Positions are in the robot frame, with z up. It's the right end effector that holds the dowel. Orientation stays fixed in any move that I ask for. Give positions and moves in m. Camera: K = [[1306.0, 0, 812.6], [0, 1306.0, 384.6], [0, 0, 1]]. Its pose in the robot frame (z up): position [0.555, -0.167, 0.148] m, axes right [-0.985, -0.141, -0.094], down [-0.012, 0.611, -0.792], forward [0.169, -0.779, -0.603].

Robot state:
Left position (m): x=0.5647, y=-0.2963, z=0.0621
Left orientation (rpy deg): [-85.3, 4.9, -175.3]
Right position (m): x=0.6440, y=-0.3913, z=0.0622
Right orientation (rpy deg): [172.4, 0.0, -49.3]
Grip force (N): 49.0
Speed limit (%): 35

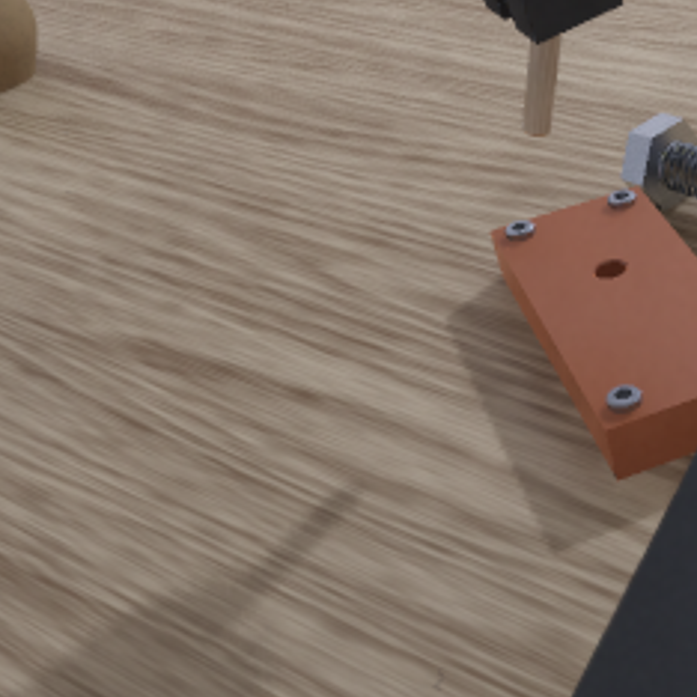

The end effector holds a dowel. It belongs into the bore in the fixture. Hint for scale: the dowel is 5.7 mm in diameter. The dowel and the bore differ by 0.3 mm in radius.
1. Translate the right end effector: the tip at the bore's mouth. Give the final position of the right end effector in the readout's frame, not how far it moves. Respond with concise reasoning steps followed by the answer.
Now at x=0.6440, y=-0.3913, z=0.0622
Move by x=-0.0108, y=0.0049, z=-0.0277
x: 0.6440 - 0.0108 = 0.6332
y: -0.3913 + 0.0049 = -0.3864
z: 0.0622 - 0.0277 = 0.0345
Final answer: x=0.6332, y=-0.3864, z=0.0345

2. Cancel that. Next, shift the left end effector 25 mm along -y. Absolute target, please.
x=0.5647, y=-0.3213, z=0.0621
